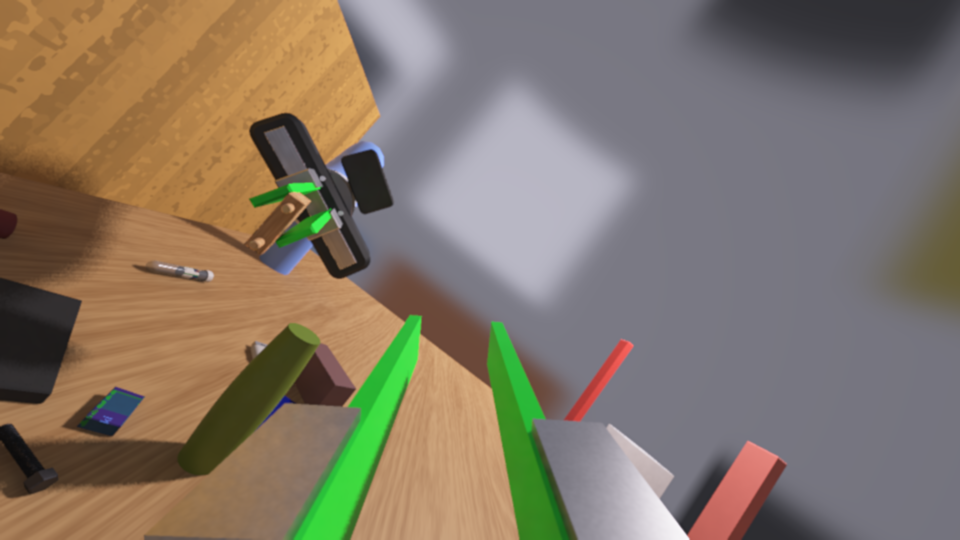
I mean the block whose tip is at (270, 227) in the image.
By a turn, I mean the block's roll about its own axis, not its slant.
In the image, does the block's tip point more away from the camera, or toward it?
Toward

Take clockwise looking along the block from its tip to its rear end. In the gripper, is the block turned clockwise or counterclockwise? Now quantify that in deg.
26° counterclockwise

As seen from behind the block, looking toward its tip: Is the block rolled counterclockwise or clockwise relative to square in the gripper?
Clockwise
